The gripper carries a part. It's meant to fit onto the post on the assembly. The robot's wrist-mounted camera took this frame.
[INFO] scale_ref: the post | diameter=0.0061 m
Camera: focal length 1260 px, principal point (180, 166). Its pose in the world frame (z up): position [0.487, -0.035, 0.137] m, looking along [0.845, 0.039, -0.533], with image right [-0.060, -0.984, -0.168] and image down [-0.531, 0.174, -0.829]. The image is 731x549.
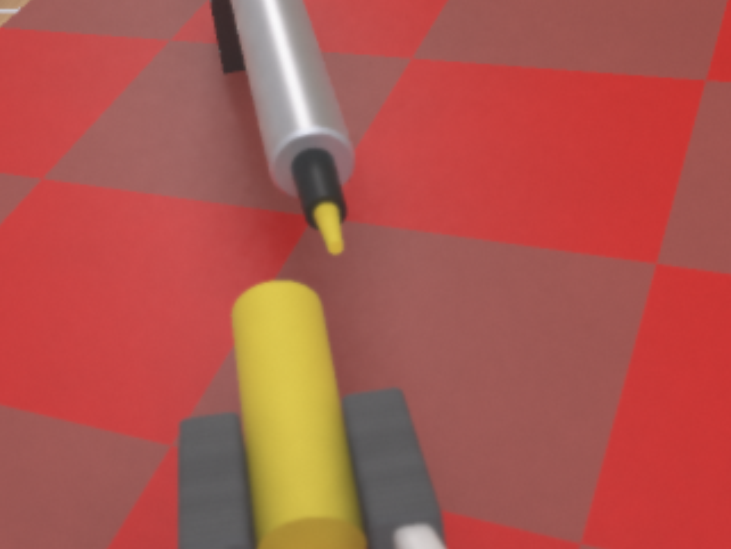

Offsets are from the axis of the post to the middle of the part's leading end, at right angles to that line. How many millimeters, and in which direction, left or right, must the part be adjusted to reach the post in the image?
8.7 mm, right
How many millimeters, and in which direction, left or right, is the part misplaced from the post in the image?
8.7 mm, left
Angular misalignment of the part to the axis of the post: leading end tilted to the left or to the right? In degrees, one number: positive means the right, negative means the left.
2
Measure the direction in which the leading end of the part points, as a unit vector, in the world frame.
[0.99, -0.03, 0.11]
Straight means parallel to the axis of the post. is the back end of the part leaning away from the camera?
yes
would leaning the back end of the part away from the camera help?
no
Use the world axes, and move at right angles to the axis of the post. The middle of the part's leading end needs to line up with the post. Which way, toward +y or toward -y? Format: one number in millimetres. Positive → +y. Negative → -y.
-8.4
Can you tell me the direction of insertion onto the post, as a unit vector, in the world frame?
[1.00, 0.00, 0.00]
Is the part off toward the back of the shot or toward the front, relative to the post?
Toward the back
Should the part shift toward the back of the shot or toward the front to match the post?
Toward the front
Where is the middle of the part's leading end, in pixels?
(276, 311)
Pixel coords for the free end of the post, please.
(335, 247)
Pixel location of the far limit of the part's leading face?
(284, 341)
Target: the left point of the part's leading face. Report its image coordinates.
(232, 320)
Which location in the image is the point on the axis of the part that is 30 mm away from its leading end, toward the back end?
(307, 522)
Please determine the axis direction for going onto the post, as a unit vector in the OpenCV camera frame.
[-0.06, -0.53, 0.85]
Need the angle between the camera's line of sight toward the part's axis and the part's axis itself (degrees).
46 degrees
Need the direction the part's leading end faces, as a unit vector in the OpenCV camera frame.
[-0.05, -0.63, 0.78]
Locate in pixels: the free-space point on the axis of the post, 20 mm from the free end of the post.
(366, 356)
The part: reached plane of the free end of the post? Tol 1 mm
No
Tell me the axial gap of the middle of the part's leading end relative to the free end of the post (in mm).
4.4 mm
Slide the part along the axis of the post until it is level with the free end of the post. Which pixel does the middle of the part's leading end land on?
(272, 289)
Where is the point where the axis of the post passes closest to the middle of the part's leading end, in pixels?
(341, 269)
